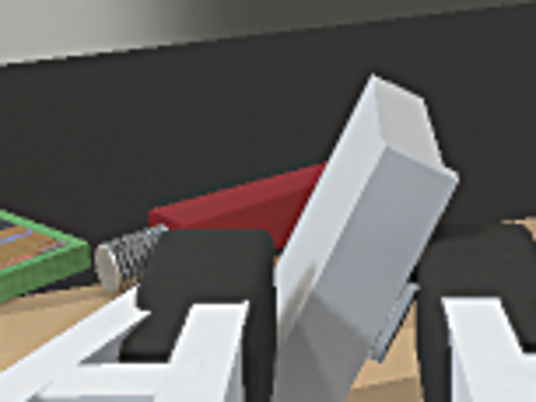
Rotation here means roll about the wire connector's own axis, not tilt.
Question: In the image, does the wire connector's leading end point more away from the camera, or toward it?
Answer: away
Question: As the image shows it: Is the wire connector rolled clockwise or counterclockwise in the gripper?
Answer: clockwise
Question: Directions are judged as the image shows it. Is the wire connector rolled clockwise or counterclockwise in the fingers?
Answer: clockwise
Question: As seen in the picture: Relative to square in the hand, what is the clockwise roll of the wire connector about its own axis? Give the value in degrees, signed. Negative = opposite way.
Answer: 27.1
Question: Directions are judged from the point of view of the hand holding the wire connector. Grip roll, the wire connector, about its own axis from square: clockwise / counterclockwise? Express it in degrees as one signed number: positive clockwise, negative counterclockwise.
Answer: 27.1
